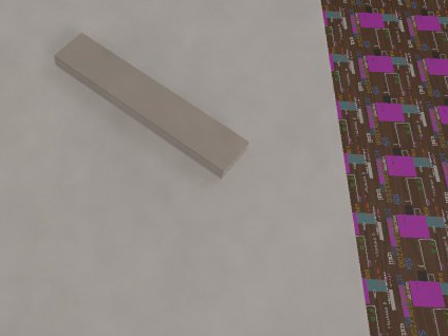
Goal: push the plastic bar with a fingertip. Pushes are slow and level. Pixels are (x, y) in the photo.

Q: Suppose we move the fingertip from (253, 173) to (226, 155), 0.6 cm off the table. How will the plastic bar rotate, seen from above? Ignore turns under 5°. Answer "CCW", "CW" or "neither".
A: neither
